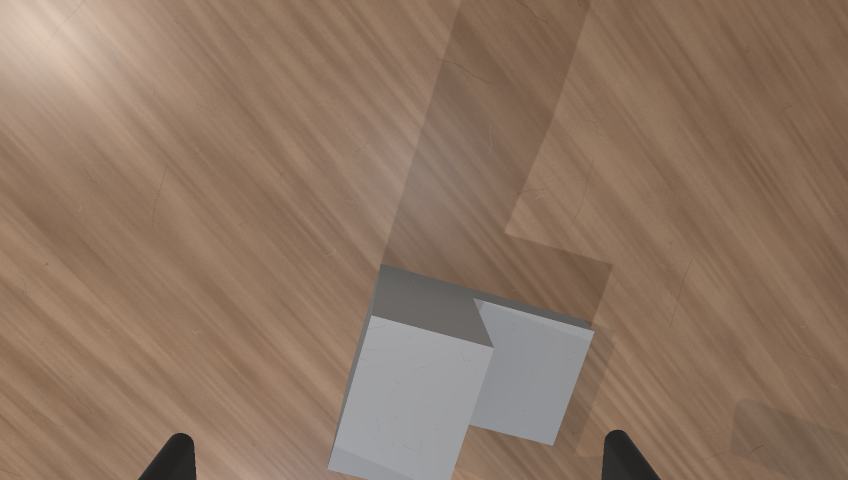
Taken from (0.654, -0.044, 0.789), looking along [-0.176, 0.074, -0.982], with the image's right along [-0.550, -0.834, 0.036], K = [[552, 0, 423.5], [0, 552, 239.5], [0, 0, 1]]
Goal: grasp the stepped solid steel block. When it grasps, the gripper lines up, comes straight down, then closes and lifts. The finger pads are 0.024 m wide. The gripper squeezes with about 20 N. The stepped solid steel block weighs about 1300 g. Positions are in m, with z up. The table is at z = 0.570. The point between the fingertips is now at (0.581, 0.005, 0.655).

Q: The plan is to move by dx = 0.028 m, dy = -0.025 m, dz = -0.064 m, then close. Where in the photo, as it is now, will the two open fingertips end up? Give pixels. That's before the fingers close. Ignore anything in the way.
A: (270, 272) and (561, 273)

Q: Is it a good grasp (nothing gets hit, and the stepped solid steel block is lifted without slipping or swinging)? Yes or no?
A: No

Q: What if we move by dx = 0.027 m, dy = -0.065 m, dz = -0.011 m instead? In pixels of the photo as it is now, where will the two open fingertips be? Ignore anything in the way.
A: (346, 244) and (740, 246)

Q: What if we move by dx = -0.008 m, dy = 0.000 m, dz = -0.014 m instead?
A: (234, 463) and (597, 460)

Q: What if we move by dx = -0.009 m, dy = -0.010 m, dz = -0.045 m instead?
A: (286, 396) and (592, 395)

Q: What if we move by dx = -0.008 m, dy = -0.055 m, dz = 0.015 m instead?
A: (388, 411) and (838, 408)
